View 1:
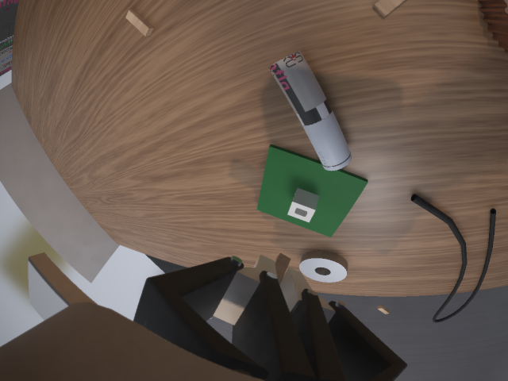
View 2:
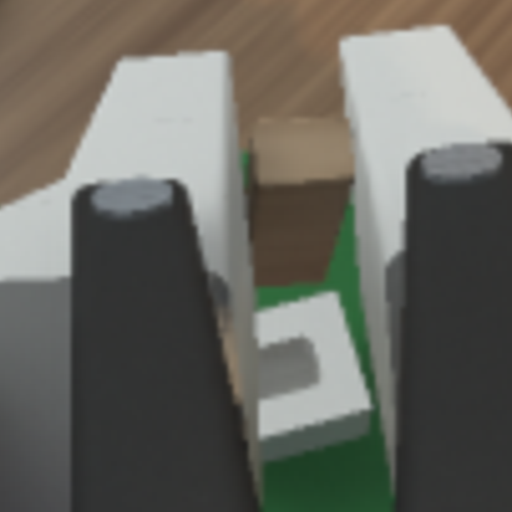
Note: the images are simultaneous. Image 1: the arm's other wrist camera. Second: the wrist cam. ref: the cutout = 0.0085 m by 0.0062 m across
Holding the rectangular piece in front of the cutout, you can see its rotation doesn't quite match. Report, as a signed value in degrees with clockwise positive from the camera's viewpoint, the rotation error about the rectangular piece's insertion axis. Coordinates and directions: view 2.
+10 degrees
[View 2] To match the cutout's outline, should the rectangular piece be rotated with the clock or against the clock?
against
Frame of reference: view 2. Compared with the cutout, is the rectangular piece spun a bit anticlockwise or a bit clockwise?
clockwise
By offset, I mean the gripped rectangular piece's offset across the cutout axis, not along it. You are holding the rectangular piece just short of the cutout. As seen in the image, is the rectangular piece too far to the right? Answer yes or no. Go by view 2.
Yes
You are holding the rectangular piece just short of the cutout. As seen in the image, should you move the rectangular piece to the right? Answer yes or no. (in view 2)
No
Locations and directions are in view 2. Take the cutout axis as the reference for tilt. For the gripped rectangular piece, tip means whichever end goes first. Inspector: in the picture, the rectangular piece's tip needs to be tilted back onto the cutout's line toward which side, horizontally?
Right
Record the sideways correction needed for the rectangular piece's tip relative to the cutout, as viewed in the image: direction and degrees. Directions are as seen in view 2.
Right, 4°
